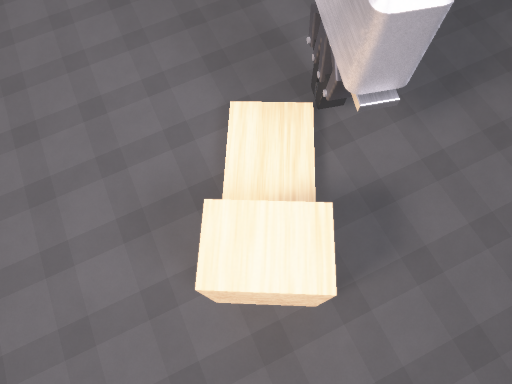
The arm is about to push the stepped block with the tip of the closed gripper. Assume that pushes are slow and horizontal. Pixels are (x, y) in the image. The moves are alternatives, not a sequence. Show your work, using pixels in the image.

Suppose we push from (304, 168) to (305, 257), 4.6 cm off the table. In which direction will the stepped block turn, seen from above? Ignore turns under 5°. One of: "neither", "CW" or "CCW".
Center of mass: (267, 228)
Looking along the push, its line passes 1.9 cm left of the center of mass.
Pushing on the left turns it clockwise.
Answer: CW

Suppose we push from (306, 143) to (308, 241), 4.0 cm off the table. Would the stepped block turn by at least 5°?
Center of mass: (267, 228)
Looking along the push, its line passes 2.2 cm left of the center of mass.
Pushing on the left turns it clockwise.
Answer: Yes.

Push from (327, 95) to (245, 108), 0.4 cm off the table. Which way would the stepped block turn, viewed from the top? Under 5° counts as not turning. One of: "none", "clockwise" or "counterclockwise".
Center of mass: (267, 228)
Looking along the push, its line passes 9.9 cm right of the center of mass.
Pushing on the right turns it counterclockwise.
Answer: counterclockwise

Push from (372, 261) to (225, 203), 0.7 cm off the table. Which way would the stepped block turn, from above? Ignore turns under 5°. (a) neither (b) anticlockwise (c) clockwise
Center of mass: (267, 228)
Looking along the push, its line passes 1.0 cm right of the center of mass.
Pushing on the right turns it counterclockwise.
Answer: b
